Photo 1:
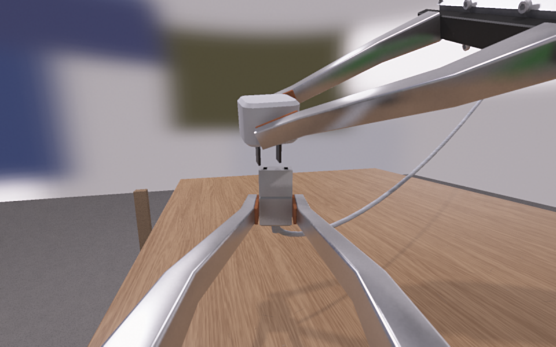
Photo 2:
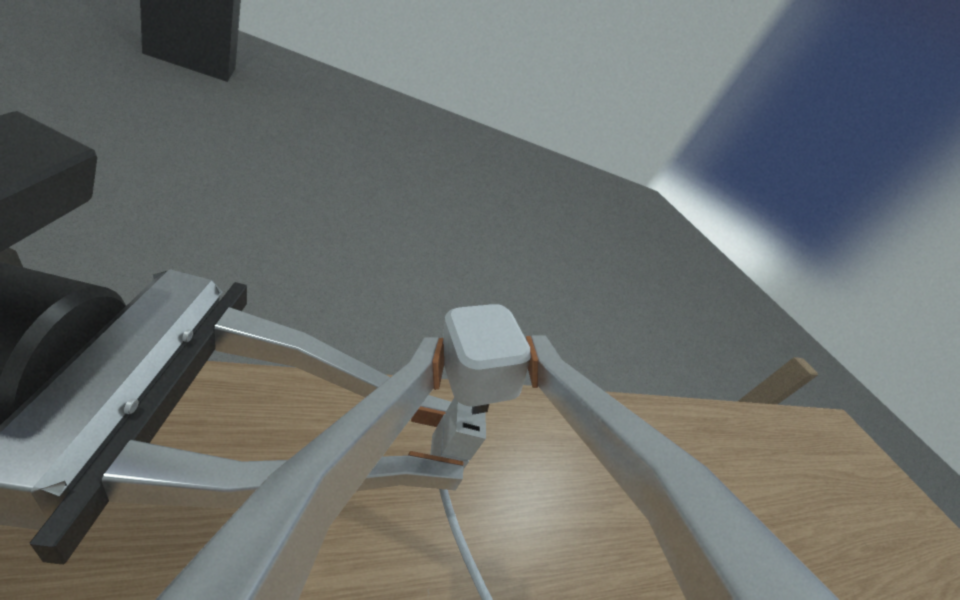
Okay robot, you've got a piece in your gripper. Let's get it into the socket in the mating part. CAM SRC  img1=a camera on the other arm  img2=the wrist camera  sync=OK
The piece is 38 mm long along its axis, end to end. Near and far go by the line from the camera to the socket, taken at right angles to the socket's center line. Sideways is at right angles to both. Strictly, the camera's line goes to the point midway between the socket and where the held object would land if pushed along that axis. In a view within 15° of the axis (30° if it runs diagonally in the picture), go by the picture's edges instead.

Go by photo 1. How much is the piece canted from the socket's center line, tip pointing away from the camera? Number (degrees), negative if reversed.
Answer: 15
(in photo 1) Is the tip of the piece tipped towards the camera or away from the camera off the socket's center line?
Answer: away
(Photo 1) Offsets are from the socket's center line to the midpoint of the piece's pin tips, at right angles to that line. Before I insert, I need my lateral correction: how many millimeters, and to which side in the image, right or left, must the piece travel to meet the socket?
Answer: 4 mm, right
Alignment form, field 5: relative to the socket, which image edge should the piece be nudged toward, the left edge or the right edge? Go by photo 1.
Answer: Right edge
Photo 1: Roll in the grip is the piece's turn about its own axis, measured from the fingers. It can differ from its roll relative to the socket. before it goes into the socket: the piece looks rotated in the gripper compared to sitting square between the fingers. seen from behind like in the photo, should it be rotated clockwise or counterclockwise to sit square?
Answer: clockwise
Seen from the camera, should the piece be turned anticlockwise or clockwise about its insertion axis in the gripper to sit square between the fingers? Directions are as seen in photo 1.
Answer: Clockwise
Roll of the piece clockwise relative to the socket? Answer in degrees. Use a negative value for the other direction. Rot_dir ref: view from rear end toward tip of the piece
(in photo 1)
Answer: -17
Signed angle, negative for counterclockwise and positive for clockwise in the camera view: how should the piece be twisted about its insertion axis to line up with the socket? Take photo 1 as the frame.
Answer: 17°
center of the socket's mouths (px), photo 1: (275, 168)
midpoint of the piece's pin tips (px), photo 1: (268, 162)
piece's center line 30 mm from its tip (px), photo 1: (267, 113)
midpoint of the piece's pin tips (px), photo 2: (474, 399)
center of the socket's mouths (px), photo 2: (471, 413)
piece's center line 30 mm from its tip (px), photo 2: (484, 346)
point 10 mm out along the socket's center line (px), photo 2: (481, 398)
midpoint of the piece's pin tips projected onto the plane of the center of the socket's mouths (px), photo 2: (471, 404)
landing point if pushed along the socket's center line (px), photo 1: (268, 168)
